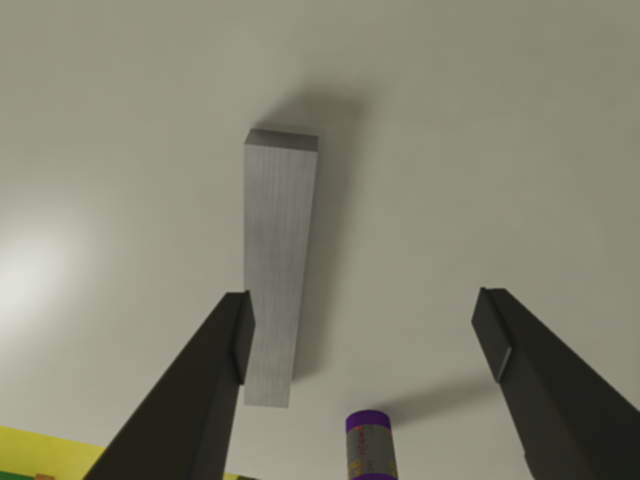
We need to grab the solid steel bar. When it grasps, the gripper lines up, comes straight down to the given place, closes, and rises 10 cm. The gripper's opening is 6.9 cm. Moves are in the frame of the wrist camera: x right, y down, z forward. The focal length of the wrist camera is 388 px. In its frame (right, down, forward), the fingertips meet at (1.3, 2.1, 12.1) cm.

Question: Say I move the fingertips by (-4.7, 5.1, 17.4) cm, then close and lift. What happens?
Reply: It swings in the fingers, since they grip too far from its center of mass.

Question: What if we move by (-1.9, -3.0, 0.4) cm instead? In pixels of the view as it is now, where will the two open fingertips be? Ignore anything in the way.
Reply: (195, 211) and (409, 207)

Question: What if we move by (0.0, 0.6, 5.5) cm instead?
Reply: (274, 299) and (426, 297)

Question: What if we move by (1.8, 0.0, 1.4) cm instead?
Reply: (310, 300) and (510, 297)

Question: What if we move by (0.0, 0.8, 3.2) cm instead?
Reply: (267, 314) and (442, 312)

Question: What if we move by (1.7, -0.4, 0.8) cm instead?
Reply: (306, 291) and (516, 288)

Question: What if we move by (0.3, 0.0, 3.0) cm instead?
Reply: (274, 294) and (452, 291)

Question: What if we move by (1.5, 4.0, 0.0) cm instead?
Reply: (299, 435) and (521, 434)

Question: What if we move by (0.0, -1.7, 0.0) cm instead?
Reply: (253, 253) and (475, 250)
